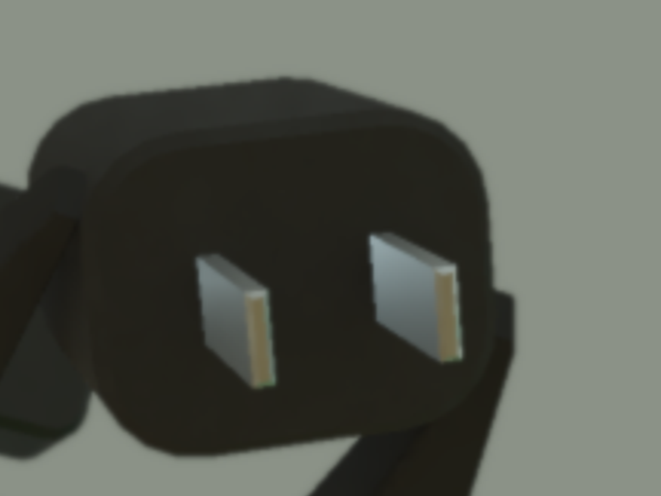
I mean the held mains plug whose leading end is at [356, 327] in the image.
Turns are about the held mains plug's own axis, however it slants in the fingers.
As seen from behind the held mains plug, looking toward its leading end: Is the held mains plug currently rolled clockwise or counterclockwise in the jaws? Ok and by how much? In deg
Clockwise, 22°
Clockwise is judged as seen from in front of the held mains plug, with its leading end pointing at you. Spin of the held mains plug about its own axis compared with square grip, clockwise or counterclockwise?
Counterclockwise
